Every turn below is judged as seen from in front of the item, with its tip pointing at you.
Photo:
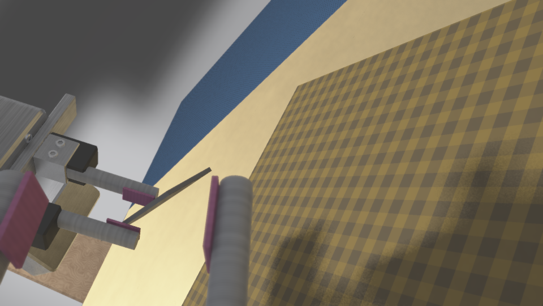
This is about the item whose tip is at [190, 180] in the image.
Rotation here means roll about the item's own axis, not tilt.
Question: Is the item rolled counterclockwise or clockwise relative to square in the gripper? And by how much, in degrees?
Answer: Clockwise, 31°
